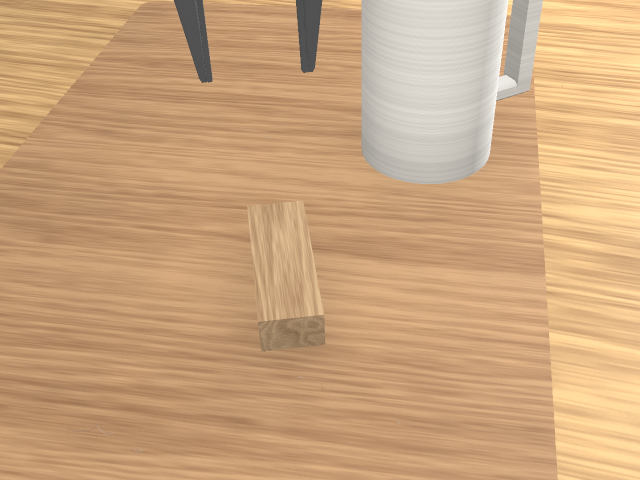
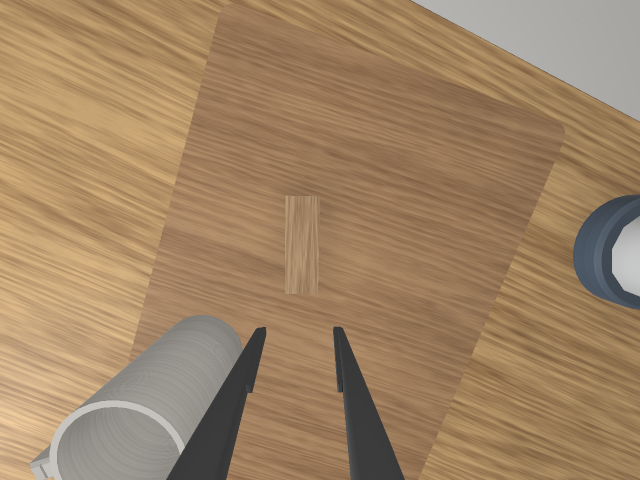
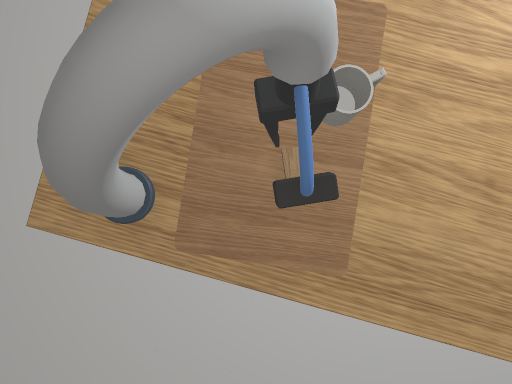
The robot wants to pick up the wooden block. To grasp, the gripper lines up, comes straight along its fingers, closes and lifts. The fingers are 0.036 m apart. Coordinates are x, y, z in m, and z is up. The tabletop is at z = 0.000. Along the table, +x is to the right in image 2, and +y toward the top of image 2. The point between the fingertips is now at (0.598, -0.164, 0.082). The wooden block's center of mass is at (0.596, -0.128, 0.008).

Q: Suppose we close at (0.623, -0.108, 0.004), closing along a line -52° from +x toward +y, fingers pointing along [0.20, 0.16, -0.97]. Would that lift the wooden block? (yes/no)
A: no
